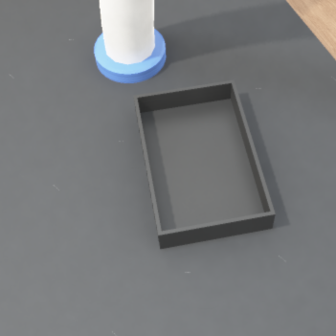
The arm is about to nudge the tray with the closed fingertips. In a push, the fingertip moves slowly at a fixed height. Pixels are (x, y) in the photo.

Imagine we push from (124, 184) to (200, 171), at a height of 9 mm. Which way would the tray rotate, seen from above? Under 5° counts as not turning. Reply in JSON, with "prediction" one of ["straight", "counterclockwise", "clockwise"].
{"prediction": "counterclockwise"}
